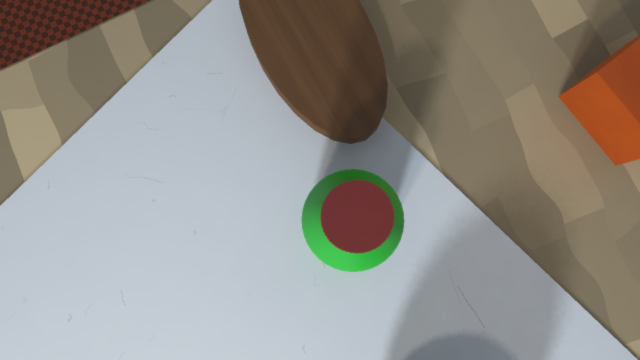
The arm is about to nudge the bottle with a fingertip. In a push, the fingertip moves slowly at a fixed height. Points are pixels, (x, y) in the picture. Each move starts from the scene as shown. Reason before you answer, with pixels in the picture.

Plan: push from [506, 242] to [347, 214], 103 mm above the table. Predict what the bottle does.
Center of mass: [349, 222]
The push is 103 mm up, and the edge of the base is 22 mm past the center of mass.
Tipping takes table friction over about 0.2, and most tables have more.
Answer: It starts to tip over.

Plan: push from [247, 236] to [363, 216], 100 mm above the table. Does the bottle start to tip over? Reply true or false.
Center of mass: [349, 222]
The push is 100 mm up, and the edge of the base is 22 mm past the center of mass.
Tipping takes table friction over about 0.2, and most tables have more.
Answer: true
